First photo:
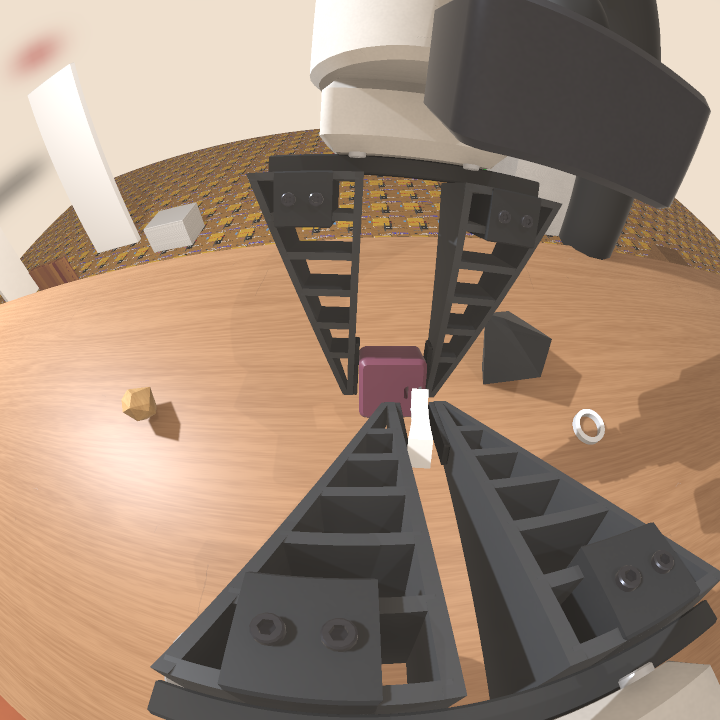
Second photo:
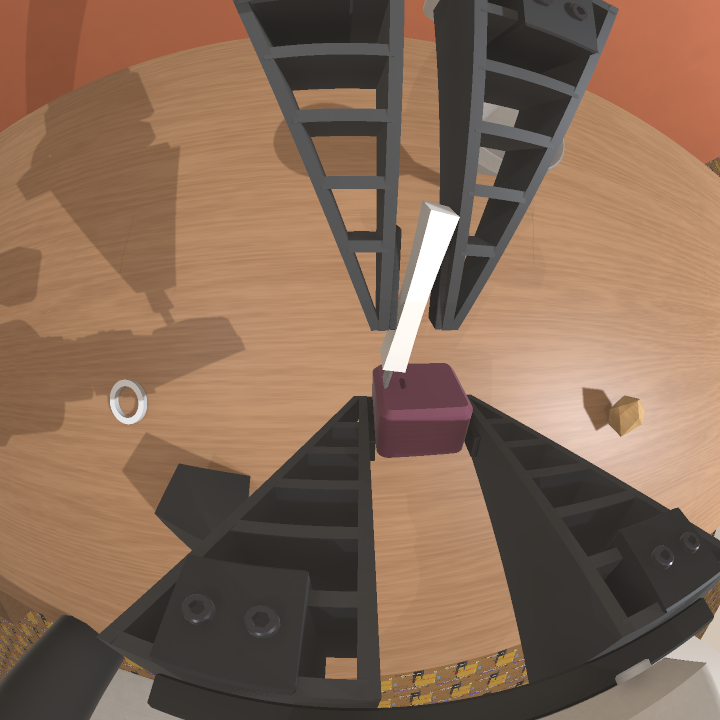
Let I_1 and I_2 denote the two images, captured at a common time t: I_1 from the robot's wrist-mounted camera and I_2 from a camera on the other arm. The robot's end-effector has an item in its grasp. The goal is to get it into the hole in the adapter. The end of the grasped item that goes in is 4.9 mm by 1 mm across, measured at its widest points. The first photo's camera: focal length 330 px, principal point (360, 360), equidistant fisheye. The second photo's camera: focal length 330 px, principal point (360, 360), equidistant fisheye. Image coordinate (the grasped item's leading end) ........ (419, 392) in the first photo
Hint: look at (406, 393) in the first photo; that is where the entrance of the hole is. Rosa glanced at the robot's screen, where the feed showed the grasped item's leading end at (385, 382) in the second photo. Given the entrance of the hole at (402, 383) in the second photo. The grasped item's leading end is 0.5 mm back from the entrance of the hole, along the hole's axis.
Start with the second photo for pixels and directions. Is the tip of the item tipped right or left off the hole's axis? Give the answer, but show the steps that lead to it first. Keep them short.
Tip at (385, 382)
30 mm back along its center line: (416, 287)
If it were straight, that would be at (390, 276)
The difference has a component of 26.1 px right
At about 4.38 px/mm, that's 26.1 / 4.38 = 6.0 mm
Its tail end leans asin(6.0 / 30) = 12° that way, so its tip points left
Answer: Left
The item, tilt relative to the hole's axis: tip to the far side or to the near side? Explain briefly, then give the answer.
If it were straight, the item would be seen about 55° from end-on
It's seen about 48° from end-on
Its tail end leans 55 - 48 = 7° to the near side, so its tip points to the far side
Answer: Far side
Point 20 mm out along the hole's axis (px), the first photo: (413, 421)
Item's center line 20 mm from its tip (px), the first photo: (419, 411)
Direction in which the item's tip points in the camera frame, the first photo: [0.17, -0.21, 0.96]
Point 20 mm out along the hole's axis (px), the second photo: (408, 317)
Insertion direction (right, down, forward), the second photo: [-0.01, 0.86, 0.52]
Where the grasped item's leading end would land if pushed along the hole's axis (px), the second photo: (384, 384)
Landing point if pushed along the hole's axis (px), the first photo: (419, 391)
